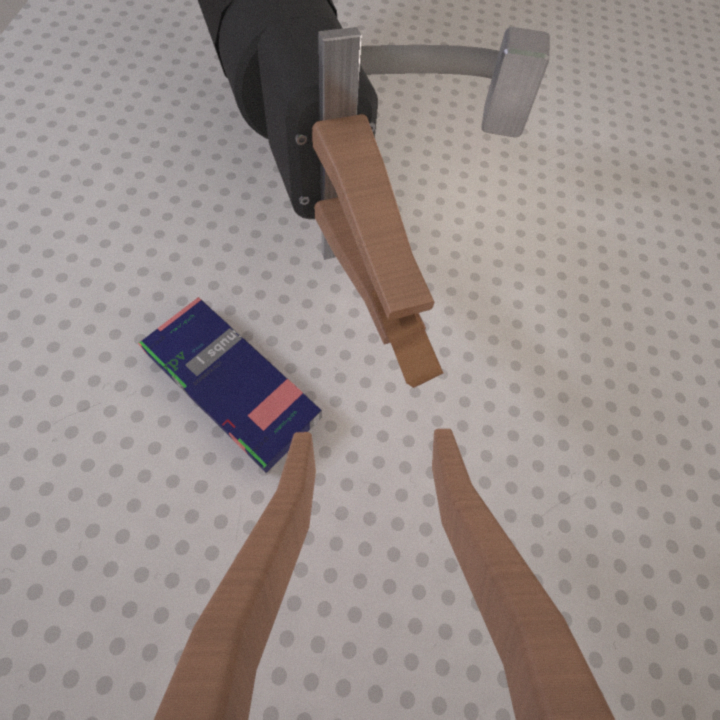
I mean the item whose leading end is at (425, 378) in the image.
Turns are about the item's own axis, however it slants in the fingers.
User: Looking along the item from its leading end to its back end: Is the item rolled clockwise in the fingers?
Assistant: no

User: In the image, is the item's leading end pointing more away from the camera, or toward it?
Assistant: toward

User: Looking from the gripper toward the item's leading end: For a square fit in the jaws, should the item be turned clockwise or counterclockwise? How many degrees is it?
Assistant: 32° counterclockwise

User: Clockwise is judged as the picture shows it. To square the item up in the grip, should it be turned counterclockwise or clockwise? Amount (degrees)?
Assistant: 32° clockwise
